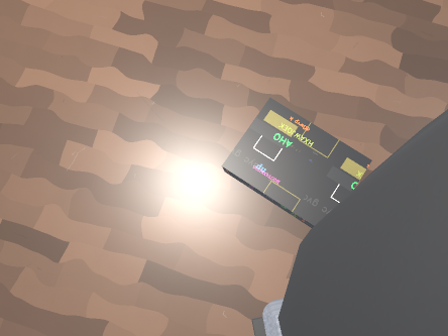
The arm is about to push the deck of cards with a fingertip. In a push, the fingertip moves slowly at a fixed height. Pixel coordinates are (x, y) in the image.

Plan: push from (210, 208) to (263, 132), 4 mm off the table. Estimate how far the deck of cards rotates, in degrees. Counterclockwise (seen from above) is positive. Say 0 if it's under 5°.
-40
